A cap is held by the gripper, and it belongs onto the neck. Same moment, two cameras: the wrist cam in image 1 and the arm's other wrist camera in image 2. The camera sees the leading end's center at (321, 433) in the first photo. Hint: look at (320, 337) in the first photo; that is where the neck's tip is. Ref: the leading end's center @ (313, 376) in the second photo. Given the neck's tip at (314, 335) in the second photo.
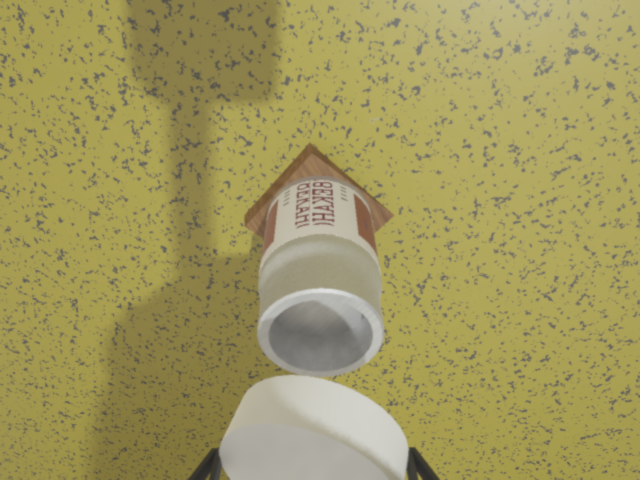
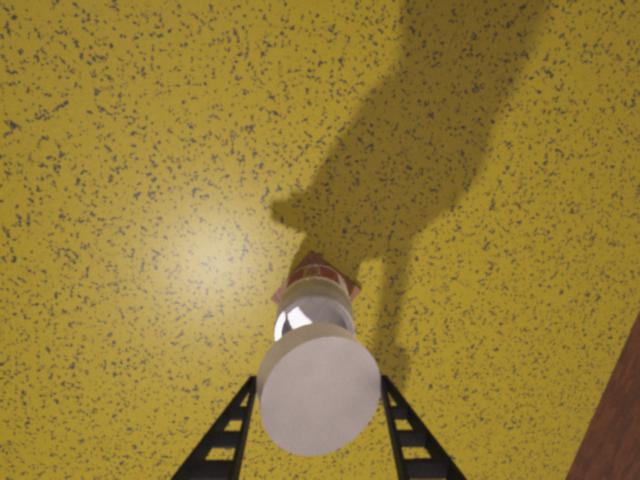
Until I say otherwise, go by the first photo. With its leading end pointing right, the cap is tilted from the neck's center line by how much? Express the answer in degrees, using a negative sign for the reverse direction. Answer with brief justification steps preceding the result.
Leading end at (321, 433)
10 mm back along its center line: (311, 464)
If it were straight, that would be at (322, 466)
The difference has a component of 10.4 px left
At about 3.65 px/mm, that's 10.4 / 3.65 = 2.8 mm
Its tail end leans asin(2.8 / 10) = 16° that way, so its leading end points right
=> 16
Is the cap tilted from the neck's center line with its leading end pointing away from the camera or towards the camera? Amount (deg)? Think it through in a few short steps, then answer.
Leading end at (321, 433)
10 mm back along its center line: (311, 464)
If it were straight, that would be at (322, 466)
The difference has a component of 0.1 px towards the camera
At about 1.96 px/mm, that's 0.1 / 1.96 = 0.1 mm
Its tail end leans asin(0.1 / 10) = 1° that way, so its leading end points away from the camera
=> Away, 1°
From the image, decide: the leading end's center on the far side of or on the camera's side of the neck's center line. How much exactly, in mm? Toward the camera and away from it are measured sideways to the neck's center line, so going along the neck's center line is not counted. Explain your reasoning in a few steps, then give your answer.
The first photo: leading end at (321, 433), neck at (320, 337)
The second photo: leading end at (313, 376), neck at (314, 335)
Let g be the gap along the axis, d the offset away from the first photo's camera, and s the offset to the right in the first photo
s ≈ -0.1 mm
In the first photo it looks 27.1 mm out along the axis: 0.74 g + 0.67 d = 27.1
In the second photo it looks 17.6 mm out along the axis: 0.41 g - 0.91 d + 0.04 s = 17.6
Solving: g = 38.5 mm, d = -2.0 mm
=> Camera's side, 2.0 mm
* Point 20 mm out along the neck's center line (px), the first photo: (321, 384)
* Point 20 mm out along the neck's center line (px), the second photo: (313, 352)
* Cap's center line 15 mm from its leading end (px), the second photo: (323, 396)
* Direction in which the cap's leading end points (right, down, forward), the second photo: [-0.30, -0.13, 0.95]
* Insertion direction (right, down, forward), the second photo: [-0.01, -0.13, 0.99]
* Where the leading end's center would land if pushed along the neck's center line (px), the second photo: (314, 338)
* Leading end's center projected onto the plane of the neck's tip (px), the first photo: (320, 333)
